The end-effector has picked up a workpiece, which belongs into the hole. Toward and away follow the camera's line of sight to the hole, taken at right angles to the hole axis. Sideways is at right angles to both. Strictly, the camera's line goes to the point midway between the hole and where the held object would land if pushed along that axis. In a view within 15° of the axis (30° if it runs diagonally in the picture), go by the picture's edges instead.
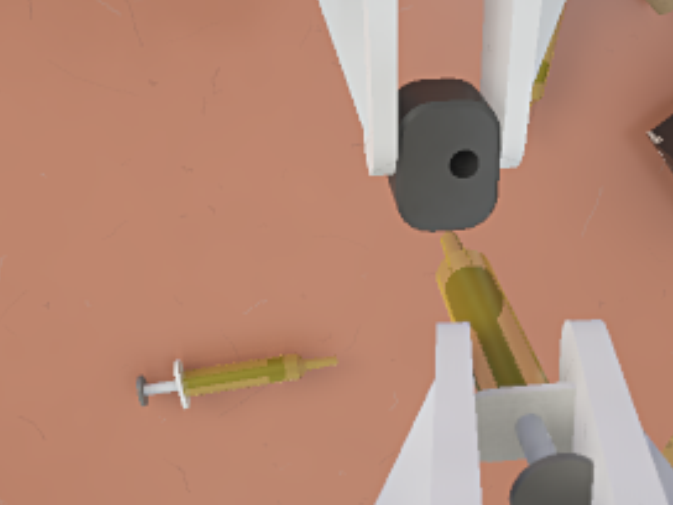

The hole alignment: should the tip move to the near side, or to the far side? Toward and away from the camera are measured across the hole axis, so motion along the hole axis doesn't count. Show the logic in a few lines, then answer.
Tip at (449, 239), hole at (464, 164)
Gap along the axis ≈ 11.5 mm
Pushed straight in, it lands at (438, 214)
Its miss has a component of 34.0 px to the far side
Scale that way ≈ 4.44 px/mm
Offset = 34.0 / 4.44 = 7.7 mm
So: Near side

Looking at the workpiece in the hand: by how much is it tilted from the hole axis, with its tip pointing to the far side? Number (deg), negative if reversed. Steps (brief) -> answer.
If it were straight, the workpiece would be seen about 29° from end-on
It's seen about 27° from end-on
Its rear end leans 29 - 27 = 2° to the near side, so its tip points to the far side
So: 2

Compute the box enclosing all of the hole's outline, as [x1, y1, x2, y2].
[449, 149, 479, 178]

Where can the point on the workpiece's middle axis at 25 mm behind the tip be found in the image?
(475, 300)

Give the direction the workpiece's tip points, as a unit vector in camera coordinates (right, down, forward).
[-0.14, -0.45, 0.88]

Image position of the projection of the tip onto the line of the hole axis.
(476, 186)

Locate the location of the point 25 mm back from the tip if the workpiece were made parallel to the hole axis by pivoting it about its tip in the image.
(476, 304)
